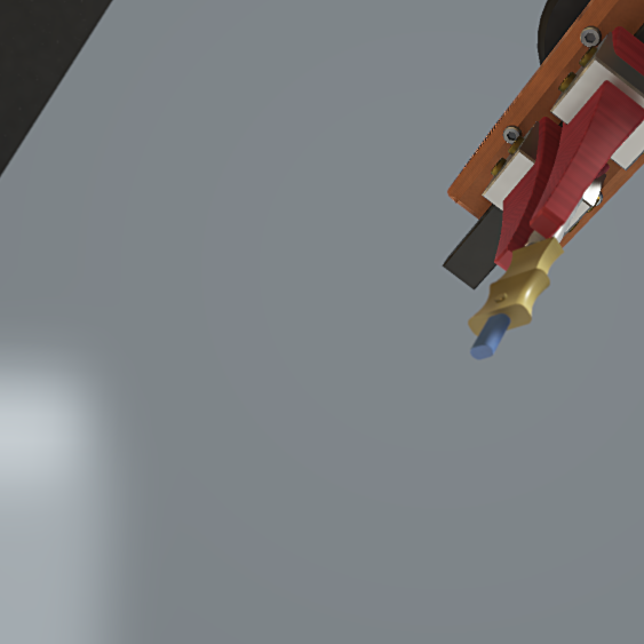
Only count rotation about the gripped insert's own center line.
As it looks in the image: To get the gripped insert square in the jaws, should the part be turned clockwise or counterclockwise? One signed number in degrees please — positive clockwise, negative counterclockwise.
-24
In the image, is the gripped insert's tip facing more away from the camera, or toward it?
Toward
